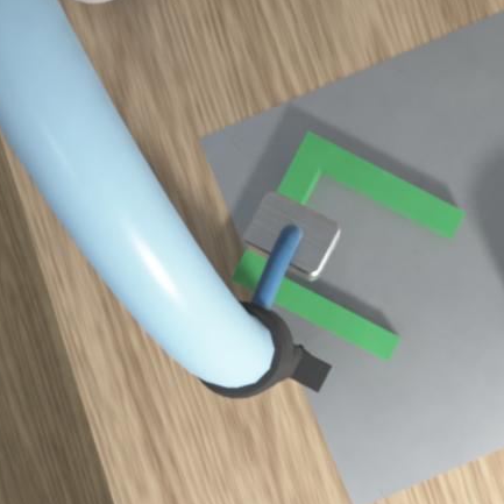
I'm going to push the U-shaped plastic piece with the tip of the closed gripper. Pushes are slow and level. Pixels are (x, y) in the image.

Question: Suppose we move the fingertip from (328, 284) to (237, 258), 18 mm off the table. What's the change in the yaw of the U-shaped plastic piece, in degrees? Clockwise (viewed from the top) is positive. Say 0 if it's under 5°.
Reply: 9
